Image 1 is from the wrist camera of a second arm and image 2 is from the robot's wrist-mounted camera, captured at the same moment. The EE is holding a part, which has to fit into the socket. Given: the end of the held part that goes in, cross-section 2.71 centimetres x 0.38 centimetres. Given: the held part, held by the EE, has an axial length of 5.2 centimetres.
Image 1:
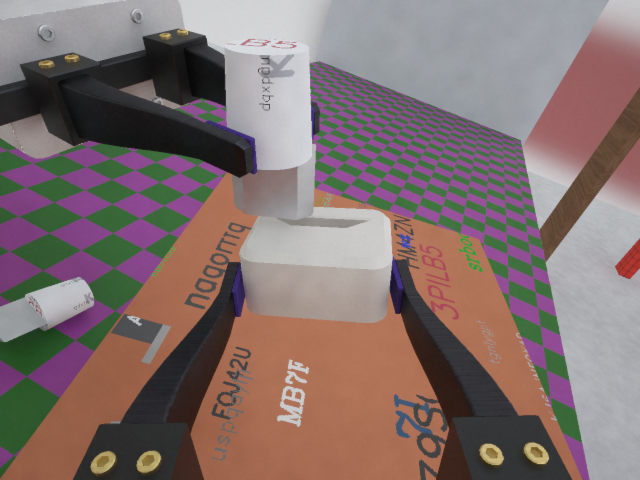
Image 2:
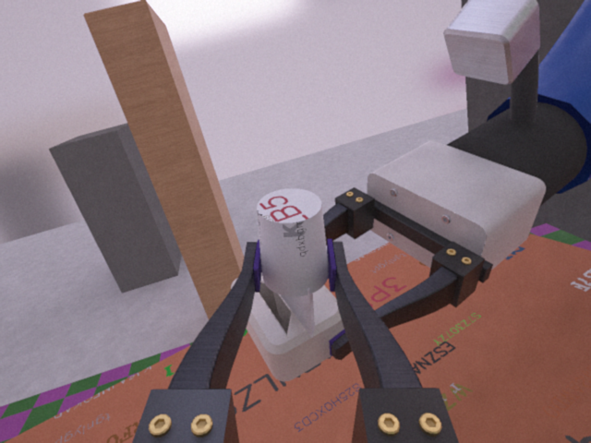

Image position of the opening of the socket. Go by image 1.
(319, 221)
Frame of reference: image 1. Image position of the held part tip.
(272, 214)
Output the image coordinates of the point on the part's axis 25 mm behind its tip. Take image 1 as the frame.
(270, 143)
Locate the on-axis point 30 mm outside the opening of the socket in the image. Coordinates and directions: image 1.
(318, 134)
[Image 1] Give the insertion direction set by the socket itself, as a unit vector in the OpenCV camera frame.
[0.01, 0.86, 0.51]
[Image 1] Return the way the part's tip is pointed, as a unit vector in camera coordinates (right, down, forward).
[-0.04, 0.81, 0.59]
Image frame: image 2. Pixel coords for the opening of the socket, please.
(274, 300)
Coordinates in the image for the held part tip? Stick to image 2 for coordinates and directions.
(299, 314)
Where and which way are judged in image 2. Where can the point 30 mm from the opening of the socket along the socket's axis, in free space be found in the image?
(262, 250)
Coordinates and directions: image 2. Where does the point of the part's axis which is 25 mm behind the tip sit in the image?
(295, 266)
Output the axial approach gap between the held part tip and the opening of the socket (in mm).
4.0
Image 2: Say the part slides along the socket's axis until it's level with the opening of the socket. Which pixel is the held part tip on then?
(300, 320)
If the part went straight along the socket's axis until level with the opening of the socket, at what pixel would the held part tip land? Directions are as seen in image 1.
(273, 224)
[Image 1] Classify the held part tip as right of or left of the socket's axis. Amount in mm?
15.9 mm left
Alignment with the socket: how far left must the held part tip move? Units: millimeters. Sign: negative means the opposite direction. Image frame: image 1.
-15.9
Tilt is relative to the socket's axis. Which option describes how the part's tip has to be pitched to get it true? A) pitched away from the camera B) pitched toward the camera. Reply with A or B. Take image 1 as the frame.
B
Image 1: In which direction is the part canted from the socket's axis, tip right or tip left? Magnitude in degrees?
3° left
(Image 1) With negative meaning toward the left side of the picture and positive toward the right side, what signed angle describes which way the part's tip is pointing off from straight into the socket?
-3°
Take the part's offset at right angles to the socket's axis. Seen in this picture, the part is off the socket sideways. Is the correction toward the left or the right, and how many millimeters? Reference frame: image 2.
Toward the left, 9.3 mm
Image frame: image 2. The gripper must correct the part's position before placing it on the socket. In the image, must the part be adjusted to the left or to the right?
To the left
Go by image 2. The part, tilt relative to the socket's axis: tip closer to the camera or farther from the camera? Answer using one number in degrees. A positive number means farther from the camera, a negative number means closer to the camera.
-5
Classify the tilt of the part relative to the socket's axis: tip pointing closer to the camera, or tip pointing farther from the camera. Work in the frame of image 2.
Closer
